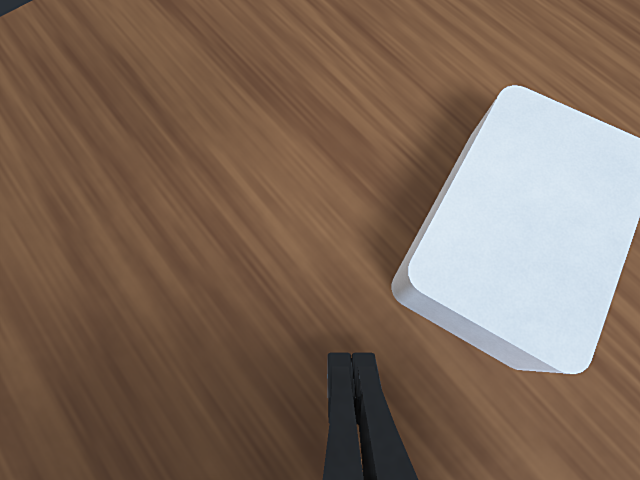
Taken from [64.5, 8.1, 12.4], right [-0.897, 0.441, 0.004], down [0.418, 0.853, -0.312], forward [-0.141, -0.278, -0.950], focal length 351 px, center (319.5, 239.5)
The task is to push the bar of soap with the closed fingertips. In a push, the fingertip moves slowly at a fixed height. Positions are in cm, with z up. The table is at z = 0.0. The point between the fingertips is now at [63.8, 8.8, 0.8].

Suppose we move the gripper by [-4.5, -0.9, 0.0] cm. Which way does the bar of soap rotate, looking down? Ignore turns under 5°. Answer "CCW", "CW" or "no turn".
no turn
